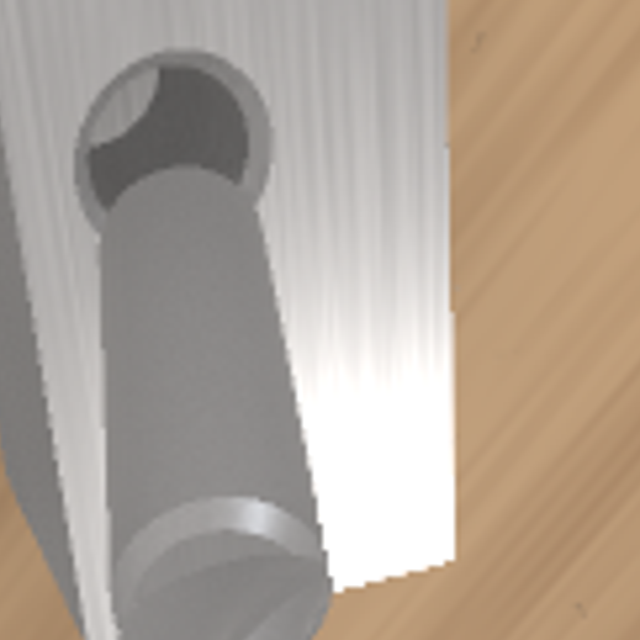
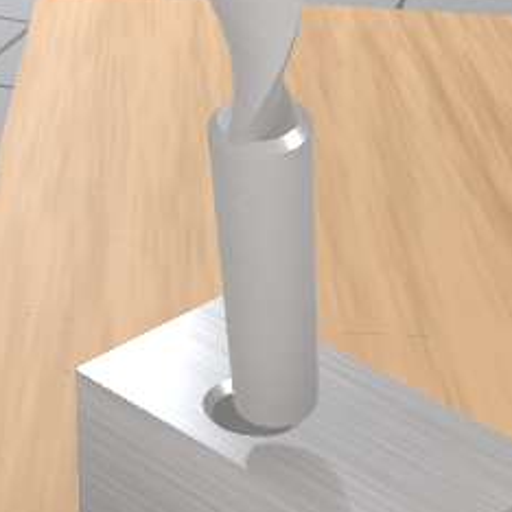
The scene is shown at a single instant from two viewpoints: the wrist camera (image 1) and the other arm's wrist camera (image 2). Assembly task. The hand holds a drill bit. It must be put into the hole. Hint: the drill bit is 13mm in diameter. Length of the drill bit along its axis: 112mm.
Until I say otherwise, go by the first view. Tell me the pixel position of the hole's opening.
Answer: (174, 159)
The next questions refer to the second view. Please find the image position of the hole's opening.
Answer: (254, 405)
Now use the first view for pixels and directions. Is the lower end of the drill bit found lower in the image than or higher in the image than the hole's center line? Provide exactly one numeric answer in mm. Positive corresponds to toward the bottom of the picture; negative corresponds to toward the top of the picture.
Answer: 5.2
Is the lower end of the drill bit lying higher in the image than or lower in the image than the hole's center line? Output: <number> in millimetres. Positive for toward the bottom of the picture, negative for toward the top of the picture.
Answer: 5.2
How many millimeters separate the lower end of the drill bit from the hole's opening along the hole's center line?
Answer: 3.9 mm
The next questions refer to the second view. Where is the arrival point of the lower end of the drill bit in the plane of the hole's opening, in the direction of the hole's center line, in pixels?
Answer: (274, 422)
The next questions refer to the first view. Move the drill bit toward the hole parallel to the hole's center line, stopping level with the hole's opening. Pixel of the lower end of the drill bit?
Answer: (167, 227)
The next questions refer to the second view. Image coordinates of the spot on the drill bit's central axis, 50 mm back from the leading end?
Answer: (259, 119)
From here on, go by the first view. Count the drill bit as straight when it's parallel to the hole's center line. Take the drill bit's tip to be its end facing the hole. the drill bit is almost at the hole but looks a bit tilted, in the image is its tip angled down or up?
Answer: its tip is angled up.
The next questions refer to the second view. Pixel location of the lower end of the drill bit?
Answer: (276, 402)
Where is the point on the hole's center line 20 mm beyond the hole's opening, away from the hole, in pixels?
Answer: (263, 294)
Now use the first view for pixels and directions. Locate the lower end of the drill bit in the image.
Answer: (180, 242)
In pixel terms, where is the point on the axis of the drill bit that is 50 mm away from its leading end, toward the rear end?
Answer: (221, 601)
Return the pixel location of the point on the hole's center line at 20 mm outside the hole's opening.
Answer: (252, 242)
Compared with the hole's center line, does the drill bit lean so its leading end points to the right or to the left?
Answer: right
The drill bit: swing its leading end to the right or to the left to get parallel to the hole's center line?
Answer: left
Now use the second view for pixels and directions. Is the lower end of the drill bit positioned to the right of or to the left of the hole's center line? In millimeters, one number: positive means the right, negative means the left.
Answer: 3.3
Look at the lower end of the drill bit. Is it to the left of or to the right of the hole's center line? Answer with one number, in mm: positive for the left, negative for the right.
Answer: -3.3
